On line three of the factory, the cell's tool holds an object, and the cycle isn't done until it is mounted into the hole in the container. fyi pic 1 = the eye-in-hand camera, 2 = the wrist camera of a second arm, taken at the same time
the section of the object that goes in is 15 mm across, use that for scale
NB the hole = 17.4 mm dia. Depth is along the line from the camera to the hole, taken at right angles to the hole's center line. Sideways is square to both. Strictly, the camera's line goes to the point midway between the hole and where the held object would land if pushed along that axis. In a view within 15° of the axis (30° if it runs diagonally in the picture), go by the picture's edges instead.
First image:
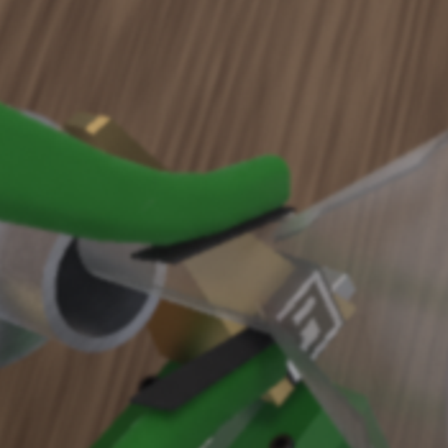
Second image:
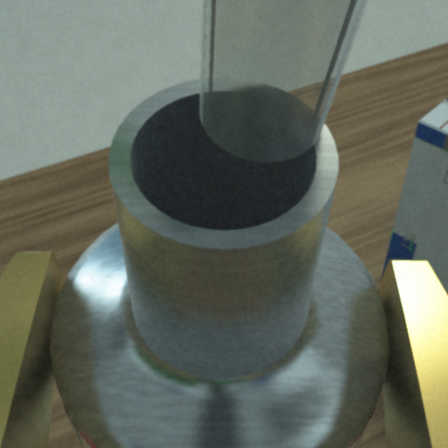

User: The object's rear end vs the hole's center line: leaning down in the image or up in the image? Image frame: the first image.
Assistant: Up
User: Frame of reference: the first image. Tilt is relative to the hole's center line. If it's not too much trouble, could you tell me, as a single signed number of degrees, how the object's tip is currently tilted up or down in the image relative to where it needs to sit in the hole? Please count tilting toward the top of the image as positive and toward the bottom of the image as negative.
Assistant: -2.0°
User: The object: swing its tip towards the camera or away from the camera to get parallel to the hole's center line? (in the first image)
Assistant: Away
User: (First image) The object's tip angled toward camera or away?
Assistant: toward
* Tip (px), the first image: (111, 235)
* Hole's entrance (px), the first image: (107, 276)
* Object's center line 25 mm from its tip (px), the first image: (238, 263)
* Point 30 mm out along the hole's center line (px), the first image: (247, 321)
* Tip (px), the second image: (261, 114)
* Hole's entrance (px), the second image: (223, 155)
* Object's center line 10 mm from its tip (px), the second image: (276, 33)
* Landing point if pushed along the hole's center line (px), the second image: (261, 118)
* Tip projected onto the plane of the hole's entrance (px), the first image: (109, 234)
